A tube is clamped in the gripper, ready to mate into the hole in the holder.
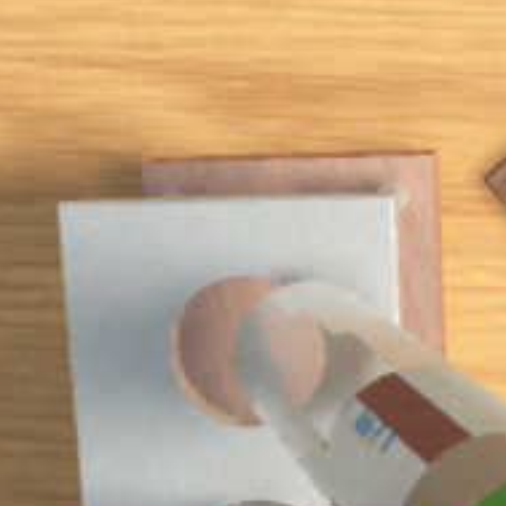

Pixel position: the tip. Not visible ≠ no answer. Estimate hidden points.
[308, 354]
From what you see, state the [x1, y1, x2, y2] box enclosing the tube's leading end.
[239, 287, 374, 420]
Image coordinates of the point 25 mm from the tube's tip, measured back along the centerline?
[349, 393]
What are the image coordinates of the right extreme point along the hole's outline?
[324, 351]
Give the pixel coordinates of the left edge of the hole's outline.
[170, 352]
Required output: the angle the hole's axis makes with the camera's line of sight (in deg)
16
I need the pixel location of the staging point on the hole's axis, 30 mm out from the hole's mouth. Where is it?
[201, 399]
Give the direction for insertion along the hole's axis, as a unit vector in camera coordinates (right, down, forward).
[-0.02, -0.18, 0.98]
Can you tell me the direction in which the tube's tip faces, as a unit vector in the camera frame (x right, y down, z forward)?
[-0.37, -0.18, 0.91]
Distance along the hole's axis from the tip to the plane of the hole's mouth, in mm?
5.4 mm
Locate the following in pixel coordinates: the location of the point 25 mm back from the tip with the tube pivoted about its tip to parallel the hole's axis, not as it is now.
[276, 394]
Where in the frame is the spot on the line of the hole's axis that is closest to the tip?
[240, 359]
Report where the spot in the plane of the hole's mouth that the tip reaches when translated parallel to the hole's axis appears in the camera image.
[314, 347]
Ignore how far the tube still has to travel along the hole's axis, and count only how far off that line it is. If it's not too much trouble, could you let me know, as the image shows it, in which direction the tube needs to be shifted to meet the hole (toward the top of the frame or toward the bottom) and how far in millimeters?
Toward the bottom of the frame, 0.7 mm
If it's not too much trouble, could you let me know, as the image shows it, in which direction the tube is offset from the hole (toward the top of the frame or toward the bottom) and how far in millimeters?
Toward the top of the frame, 0.7 mm
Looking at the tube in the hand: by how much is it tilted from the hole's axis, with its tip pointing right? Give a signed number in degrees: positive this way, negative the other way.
-21
